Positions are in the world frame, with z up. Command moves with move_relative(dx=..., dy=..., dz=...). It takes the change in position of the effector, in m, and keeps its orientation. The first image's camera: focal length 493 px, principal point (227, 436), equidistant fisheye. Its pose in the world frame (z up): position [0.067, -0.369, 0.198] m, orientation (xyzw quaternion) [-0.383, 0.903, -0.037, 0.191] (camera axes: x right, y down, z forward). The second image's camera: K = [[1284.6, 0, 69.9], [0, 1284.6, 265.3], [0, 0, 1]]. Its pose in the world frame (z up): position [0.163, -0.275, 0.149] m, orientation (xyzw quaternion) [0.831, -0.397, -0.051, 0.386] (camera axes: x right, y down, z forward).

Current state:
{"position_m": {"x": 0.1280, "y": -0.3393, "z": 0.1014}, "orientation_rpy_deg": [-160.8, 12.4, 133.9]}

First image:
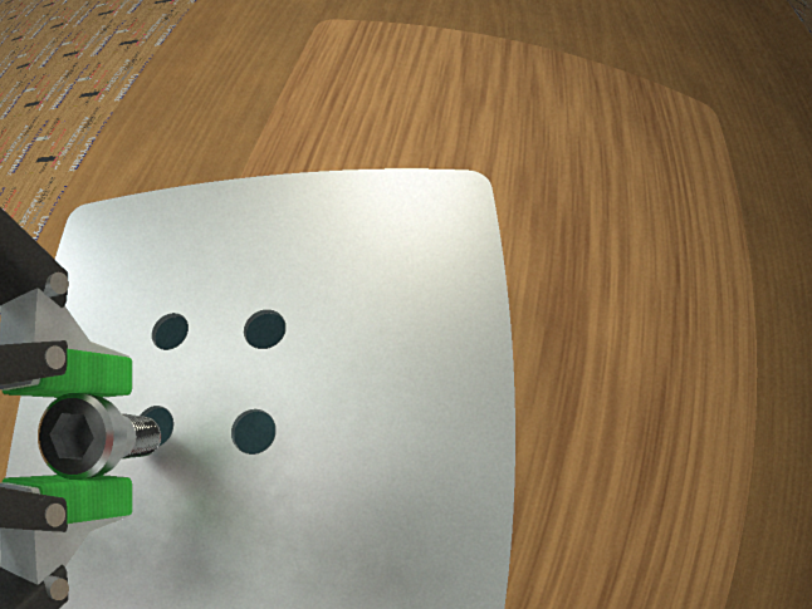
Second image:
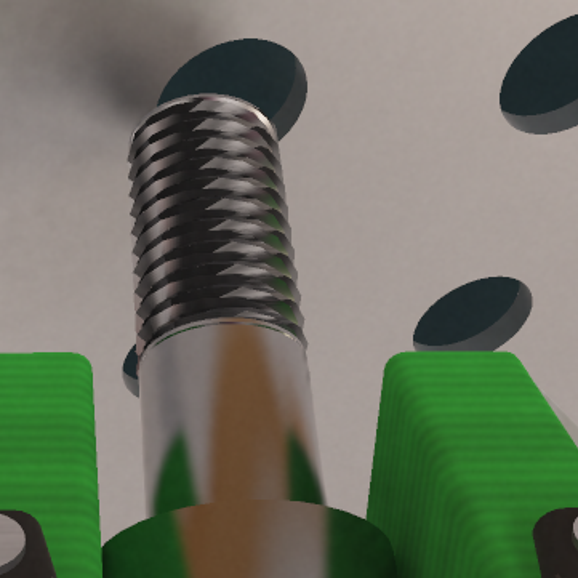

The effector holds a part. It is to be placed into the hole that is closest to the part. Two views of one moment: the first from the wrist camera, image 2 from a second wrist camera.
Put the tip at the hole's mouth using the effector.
move_relative(dx=0.0023, dy=-0.0036, dz=-0.0050)
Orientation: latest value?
[-160.8, 12.4, 133.9]
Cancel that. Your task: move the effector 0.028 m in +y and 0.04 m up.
move_relative(dx=0.0000, dy=0.0280, dz=0.0400)
